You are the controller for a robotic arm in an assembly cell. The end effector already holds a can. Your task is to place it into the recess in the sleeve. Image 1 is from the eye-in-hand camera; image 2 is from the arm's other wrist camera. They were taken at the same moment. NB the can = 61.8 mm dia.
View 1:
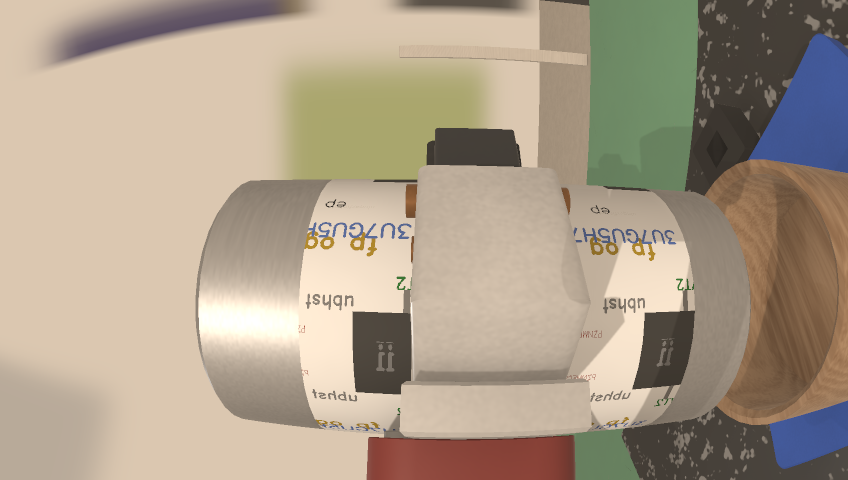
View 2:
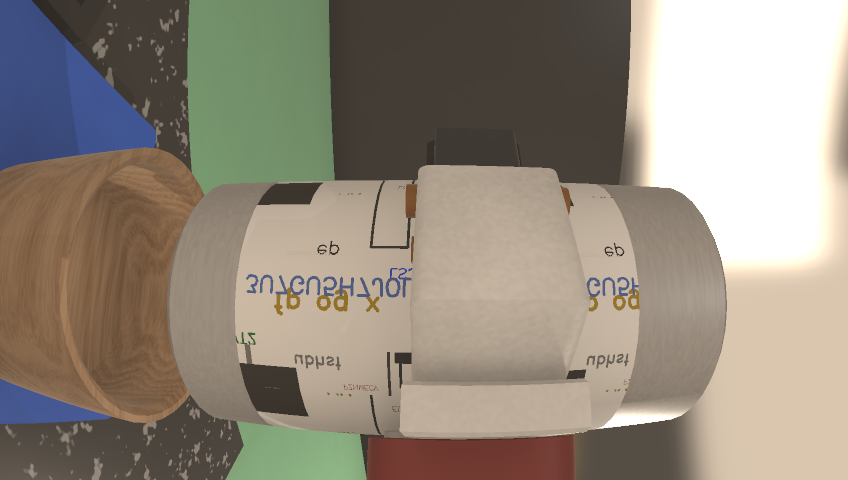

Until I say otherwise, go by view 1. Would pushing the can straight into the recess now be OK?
Yes. It's lined up and straight, so guide it straight in.
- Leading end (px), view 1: (684, 305)
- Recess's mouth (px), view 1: (746, 292)
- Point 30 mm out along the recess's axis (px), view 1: (666, 296)
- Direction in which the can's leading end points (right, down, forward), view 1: [1.00, 0.02, -0.03]
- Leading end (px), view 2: (228, 301)
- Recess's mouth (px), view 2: (158, 286)
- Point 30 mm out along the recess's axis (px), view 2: (247, 291)
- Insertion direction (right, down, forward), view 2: [-1.00, -0.01, 0.02]
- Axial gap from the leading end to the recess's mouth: 25 mm
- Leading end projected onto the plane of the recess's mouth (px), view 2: (156, 295)
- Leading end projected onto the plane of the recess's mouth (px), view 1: (748, 301)
